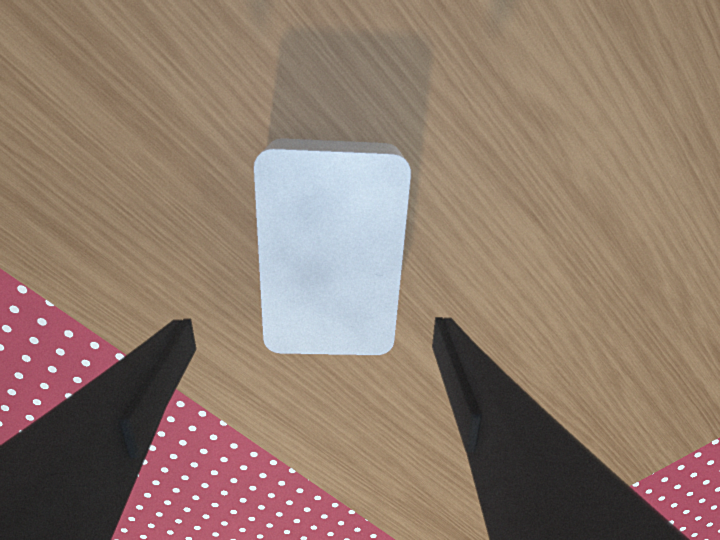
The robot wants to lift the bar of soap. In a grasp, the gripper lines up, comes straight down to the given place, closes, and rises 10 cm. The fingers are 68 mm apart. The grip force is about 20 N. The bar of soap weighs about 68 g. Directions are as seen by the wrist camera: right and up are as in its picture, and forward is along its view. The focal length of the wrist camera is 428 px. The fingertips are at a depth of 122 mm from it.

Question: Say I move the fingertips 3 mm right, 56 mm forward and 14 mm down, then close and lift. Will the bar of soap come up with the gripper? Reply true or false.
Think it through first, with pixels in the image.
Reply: Open fingertips: (254, 347) and (417, 346)
Their height above the table: 10 mm
Way in: clear.
The fingers overlap it by 12 mm from their tips.
They only catch its edge, so the first finger pushes it aside.
Answer: false

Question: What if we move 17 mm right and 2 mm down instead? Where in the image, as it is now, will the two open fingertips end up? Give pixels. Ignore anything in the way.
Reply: (253, 342) and (490, 340)

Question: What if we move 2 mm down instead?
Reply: (194, 341) and (433, 339)

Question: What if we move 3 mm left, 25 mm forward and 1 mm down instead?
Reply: (214, 324) and (412, 323)

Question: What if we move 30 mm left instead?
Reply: (86, 333) and (327, 331)

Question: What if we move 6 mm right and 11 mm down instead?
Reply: (216, 372) and (455, 370)

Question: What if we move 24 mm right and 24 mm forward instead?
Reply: (293, 323) and (492, 321)

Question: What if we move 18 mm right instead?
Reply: (256, 334) and (494, 332)
